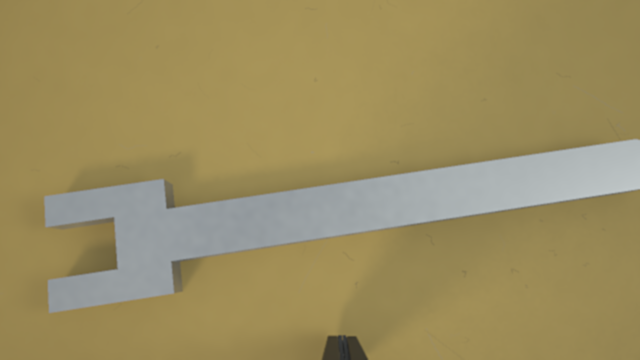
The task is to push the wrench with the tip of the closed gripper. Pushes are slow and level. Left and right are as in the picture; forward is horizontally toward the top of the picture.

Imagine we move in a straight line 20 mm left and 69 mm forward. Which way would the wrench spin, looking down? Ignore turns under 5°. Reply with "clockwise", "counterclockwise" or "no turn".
clockwise

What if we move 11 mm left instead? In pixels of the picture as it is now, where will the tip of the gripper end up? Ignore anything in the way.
(306, 351)
